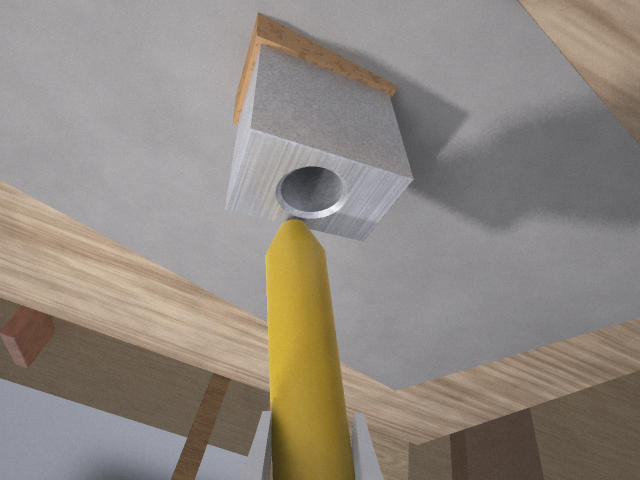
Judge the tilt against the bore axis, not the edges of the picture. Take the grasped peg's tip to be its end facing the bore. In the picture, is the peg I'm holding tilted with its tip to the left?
Yes
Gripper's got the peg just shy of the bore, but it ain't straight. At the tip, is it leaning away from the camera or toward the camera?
Toward
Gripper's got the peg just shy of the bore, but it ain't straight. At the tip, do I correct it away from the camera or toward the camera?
Away
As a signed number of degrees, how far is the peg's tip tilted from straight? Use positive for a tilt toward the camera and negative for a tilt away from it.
+6°
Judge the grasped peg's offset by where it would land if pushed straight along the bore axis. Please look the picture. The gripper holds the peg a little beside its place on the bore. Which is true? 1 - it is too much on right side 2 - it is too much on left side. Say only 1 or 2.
2
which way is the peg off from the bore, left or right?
left
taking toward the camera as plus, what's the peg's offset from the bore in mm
-17.5 mm
